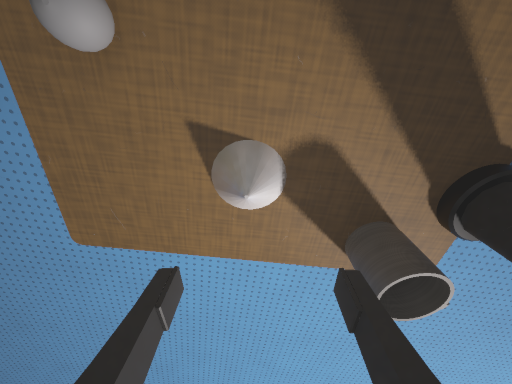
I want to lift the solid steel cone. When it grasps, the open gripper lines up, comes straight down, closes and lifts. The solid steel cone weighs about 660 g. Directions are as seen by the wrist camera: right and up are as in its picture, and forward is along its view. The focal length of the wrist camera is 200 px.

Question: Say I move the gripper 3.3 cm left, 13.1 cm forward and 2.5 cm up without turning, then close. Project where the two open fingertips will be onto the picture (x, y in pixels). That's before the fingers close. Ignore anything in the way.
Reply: (195, 204) and (259, 204)

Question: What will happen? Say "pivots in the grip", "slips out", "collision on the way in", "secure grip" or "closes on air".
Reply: collision on the way in

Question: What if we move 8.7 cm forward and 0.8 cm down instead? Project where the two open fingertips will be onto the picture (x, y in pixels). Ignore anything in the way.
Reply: (217, 244) and (296, 245)

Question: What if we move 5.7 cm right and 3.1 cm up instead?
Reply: (304, 210) and (459, 211)

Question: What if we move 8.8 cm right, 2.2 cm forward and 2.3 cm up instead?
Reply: (348, 220) and (473, 221)

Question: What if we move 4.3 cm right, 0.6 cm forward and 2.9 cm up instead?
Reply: (272, 212) and (417, 213)

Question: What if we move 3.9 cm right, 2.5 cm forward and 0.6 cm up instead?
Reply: (263, 249) and (385, 250)

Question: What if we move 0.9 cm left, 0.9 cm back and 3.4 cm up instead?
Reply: (151, 204) and (322, 205)

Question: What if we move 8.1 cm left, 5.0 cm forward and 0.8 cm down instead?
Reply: (95, 258) and (194, 259)

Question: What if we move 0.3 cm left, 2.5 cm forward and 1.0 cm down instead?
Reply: (191, 277) and (312, 278)
